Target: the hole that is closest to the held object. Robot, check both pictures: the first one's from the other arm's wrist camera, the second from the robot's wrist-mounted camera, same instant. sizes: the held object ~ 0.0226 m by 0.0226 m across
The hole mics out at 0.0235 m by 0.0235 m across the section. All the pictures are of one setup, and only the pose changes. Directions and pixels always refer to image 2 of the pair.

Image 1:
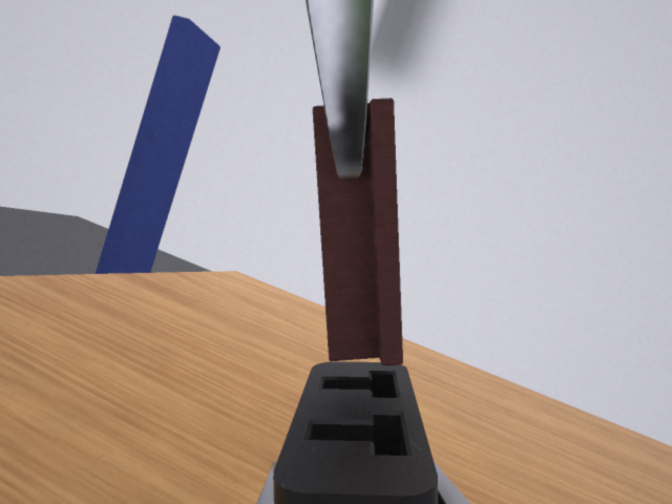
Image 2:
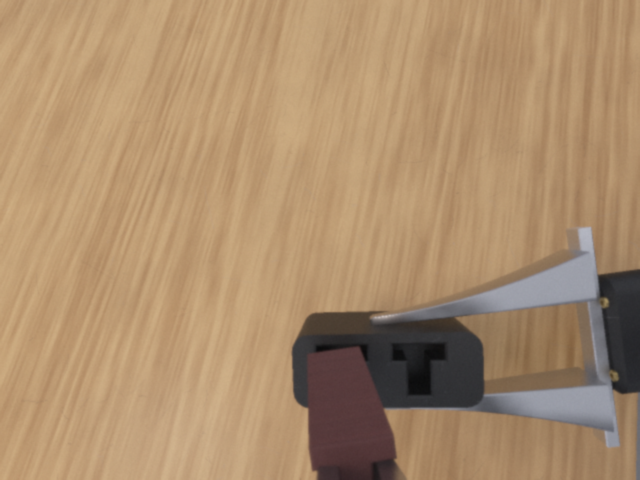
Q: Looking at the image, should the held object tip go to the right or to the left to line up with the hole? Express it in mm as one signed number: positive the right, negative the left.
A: 2.4

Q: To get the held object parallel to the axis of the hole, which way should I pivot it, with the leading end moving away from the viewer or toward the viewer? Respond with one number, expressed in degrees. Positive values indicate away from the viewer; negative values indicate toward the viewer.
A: 2

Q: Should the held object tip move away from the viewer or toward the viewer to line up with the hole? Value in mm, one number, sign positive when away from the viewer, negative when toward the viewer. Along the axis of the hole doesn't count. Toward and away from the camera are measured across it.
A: 1.2

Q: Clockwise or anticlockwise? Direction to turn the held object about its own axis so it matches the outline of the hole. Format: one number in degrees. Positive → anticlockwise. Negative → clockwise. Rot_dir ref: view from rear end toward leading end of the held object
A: -6
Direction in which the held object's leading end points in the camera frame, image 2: [-0.02, -0.08, 1.00]
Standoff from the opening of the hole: 8.8 mm

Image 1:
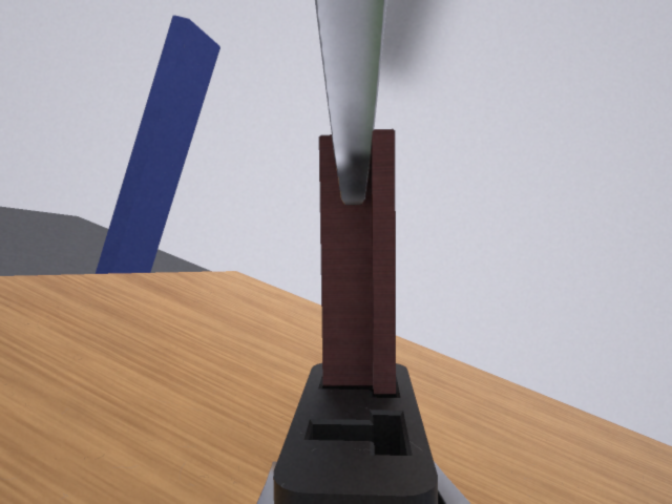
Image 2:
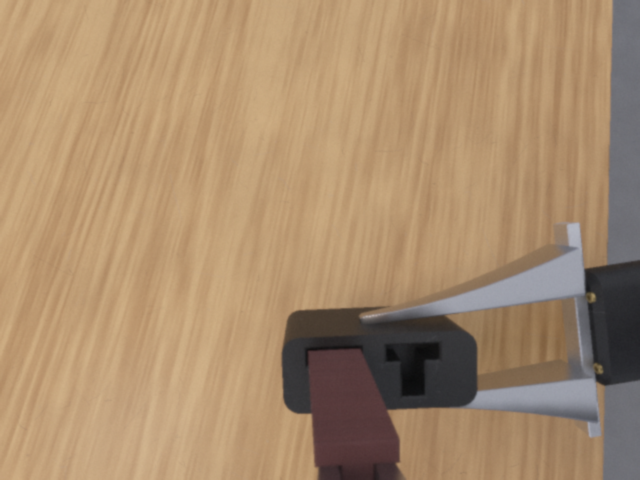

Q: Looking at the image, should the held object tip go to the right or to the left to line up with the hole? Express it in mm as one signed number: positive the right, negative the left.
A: -0.1

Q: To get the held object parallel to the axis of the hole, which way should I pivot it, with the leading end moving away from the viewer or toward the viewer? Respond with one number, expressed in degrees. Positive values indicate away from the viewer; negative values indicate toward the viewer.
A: 0

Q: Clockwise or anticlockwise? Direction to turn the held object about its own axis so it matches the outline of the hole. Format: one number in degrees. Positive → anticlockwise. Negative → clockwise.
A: 0
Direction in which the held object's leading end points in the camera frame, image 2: [-0.03, -0.08, 1.00]
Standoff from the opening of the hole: 0.3 mm

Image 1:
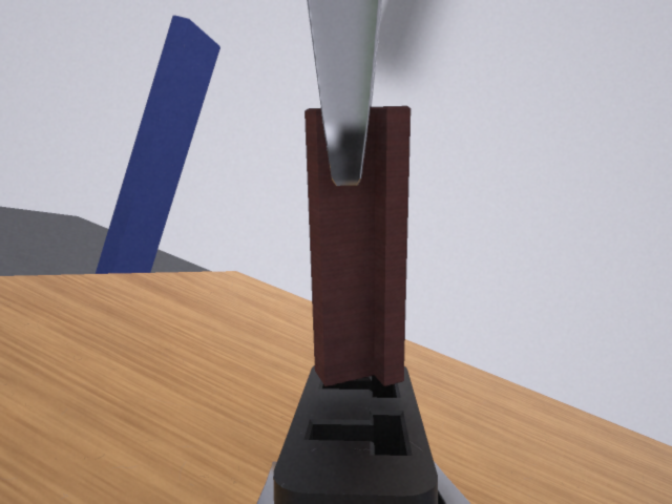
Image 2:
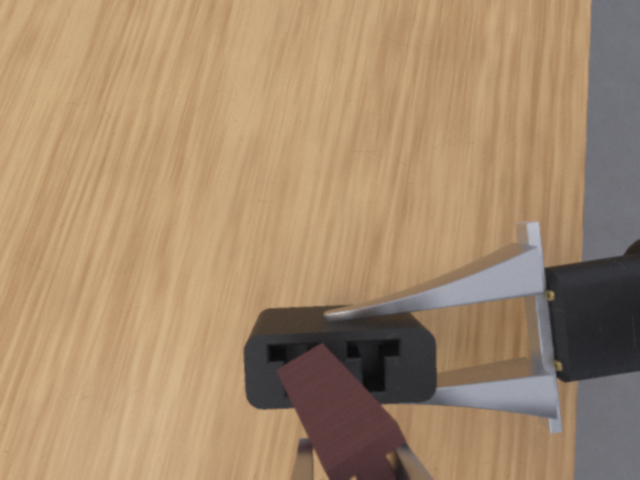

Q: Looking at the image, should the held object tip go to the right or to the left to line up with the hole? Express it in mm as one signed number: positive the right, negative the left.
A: -6.5

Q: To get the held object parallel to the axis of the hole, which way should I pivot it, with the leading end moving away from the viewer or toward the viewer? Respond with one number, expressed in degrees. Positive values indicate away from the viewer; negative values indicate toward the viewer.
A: -1

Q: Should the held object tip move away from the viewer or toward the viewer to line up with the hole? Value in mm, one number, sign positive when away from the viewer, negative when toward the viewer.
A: -1.0

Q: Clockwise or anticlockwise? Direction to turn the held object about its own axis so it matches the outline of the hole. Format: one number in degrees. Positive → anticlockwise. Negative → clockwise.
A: -25
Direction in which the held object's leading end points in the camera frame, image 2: [-0.24, -0.07, 0.97]
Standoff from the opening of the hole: 5.6 mm
